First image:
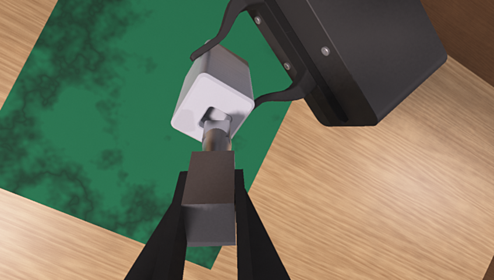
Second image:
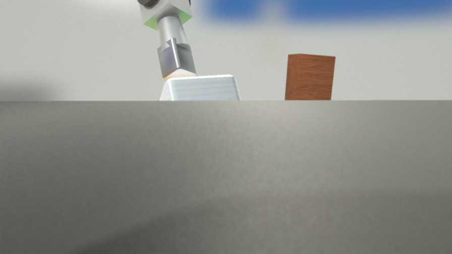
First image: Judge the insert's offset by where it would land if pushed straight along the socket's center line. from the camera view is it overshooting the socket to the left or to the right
to the right
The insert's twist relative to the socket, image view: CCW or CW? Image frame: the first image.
CCW
